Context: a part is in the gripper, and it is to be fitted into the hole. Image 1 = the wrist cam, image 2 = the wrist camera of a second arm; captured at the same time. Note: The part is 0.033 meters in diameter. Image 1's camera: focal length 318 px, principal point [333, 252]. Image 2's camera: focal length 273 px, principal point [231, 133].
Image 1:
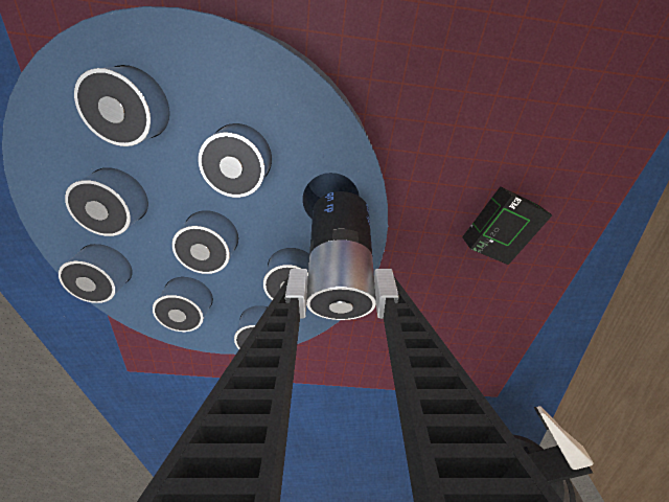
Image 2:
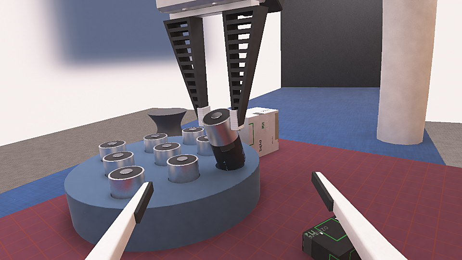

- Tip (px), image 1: [340, 212]
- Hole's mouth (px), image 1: [331, 200]
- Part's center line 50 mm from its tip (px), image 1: [341, 285]
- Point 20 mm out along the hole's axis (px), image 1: [331, 215]
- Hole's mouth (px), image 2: [229, 164]
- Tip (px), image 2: [231, 160]
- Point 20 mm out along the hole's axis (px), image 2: [229, 148]
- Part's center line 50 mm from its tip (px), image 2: [219, 124]
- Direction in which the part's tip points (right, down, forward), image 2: [0.25, 0.81, 0.53]
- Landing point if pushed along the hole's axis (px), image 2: [232, 166]
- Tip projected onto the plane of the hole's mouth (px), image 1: [340, 207]

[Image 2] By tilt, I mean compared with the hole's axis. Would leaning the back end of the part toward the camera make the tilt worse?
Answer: Yes

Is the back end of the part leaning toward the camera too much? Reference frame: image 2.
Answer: Yes

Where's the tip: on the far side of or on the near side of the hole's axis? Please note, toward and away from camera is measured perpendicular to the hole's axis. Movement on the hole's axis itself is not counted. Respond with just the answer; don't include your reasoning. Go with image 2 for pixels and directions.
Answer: Near side

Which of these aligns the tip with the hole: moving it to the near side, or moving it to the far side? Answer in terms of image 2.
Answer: Far side

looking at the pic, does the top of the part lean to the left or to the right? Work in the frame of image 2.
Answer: left

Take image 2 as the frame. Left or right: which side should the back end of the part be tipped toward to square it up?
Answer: Right
